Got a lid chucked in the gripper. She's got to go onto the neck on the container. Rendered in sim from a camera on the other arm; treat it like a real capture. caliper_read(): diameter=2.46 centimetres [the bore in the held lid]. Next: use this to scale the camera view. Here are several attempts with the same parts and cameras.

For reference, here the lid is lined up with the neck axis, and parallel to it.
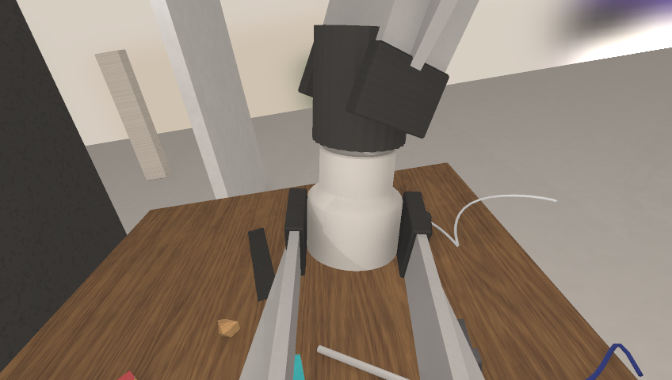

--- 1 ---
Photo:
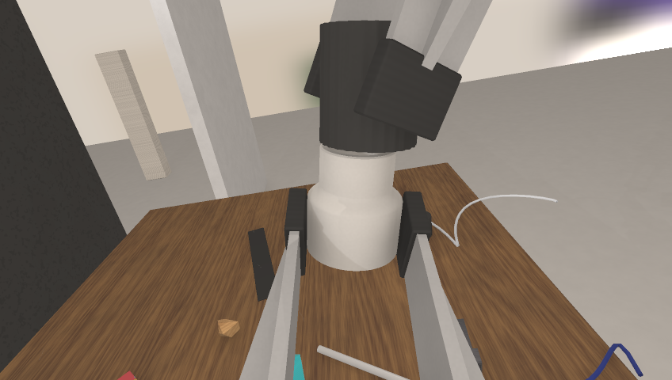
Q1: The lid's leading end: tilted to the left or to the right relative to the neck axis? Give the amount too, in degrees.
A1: 1° right

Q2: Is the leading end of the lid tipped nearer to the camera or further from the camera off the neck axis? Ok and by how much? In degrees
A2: 3° nearer
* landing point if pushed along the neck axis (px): (366, 150)
